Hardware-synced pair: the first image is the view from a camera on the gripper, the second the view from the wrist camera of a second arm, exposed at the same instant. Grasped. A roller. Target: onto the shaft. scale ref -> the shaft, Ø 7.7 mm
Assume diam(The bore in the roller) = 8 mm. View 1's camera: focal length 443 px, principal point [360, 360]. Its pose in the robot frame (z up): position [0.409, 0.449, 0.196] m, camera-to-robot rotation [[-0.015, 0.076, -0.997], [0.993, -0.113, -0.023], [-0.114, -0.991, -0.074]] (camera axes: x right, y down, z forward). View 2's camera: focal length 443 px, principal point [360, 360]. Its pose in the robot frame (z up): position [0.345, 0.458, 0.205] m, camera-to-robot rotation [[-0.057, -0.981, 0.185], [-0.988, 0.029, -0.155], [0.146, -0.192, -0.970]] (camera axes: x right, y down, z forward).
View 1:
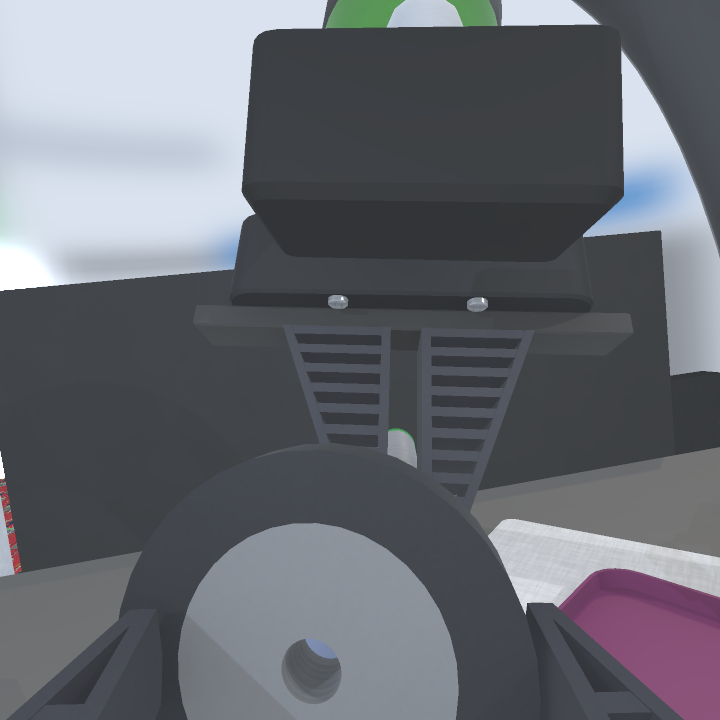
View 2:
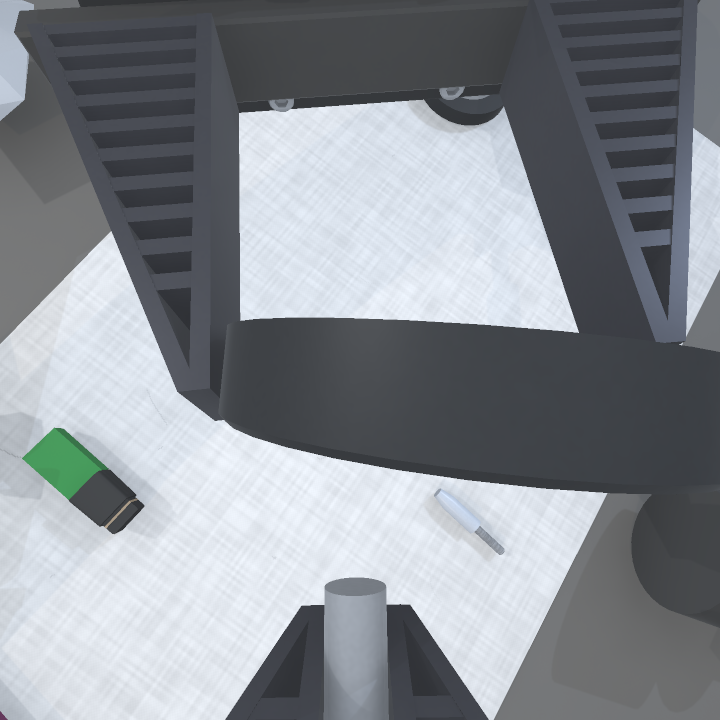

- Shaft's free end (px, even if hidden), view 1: [404, 582]
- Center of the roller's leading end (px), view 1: [328, 630]
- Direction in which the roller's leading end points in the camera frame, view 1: [0.16, 0.08, 0.98]
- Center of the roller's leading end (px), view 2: [451, 432]
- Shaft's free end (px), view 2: [355, 586]
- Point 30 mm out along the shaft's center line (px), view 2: [353, 349]
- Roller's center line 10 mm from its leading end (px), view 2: [457, 352]
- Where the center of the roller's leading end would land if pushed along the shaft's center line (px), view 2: [459, 592]
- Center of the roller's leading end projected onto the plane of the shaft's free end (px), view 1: [341, 563]

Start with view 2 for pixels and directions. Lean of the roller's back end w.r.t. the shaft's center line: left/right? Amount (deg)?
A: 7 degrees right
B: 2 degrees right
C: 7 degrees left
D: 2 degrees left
A

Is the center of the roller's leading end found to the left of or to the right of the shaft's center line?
Right

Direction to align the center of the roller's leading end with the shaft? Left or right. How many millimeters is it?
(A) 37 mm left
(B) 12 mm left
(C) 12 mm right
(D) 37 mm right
B

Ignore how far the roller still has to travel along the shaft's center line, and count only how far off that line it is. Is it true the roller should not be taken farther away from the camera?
No

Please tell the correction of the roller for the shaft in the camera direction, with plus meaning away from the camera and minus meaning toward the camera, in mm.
+2 mm

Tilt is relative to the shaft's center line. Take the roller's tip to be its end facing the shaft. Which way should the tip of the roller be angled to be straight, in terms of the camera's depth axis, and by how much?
Toward the camera, 9°

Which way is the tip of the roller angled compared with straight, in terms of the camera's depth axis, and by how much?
Away from the camera, 9°

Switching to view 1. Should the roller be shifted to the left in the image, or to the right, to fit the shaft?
It should be shifted to the right.

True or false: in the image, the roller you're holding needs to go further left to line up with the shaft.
False
